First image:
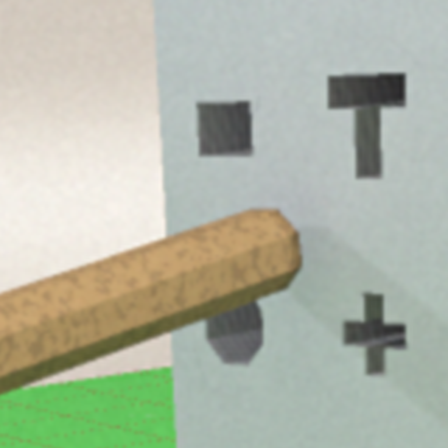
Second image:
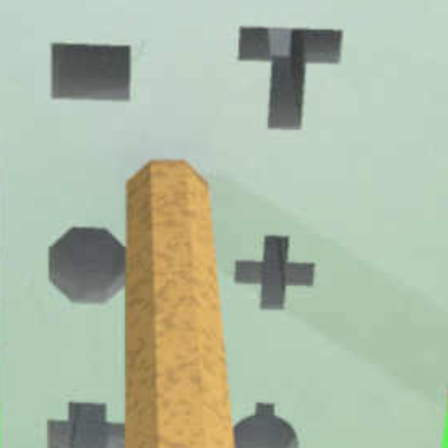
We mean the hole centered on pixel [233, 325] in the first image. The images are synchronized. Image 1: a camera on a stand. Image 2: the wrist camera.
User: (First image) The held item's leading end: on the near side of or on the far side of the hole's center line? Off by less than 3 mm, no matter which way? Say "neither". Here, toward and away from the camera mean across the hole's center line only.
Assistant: Near side
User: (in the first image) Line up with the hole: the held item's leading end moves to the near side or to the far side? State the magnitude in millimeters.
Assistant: Far side, 12 mm
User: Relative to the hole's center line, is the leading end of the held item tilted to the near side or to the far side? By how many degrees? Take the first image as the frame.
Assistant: Far side, 2.0°
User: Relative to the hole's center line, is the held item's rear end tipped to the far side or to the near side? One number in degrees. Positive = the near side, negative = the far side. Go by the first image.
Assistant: 2.0
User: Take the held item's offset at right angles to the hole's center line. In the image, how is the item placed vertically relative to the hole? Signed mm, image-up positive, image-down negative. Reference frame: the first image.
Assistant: +9 mm
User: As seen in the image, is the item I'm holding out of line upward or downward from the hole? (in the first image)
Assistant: upward
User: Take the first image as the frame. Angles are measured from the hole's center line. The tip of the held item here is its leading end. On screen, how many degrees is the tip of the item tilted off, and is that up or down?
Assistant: 6.9°, up
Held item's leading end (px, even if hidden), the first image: [273, 247]
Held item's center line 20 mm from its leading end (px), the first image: [170, 283]
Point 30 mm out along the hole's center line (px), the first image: [68, 356]
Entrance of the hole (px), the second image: [88, 265]
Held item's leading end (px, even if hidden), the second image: [166, 195]
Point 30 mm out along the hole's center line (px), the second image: [70, 354]
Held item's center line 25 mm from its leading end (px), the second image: [170, 284]
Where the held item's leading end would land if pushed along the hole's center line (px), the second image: [167, 190]
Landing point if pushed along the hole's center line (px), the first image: [285, 245]
